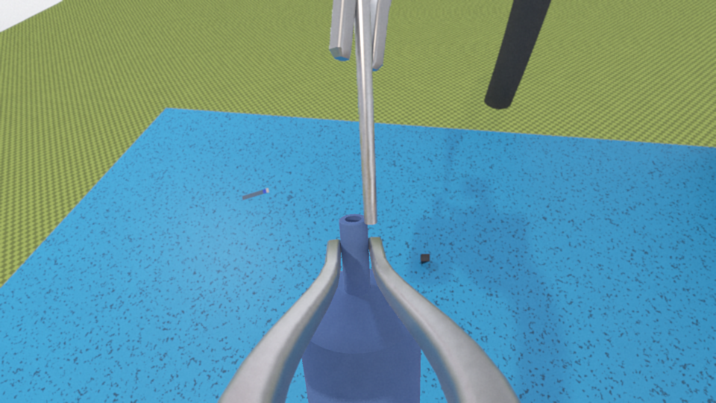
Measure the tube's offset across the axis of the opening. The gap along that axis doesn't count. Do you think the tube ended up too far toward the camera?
Yes

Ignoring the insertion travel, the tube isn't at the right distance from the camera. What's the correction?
Move it farther from the camera.

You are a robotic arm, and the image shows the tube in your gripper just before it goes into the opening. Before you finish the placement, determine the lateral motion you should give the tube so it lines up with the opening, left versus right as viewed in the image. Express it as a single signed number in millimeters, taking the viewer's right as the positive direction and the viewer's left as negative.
-6.6 mm
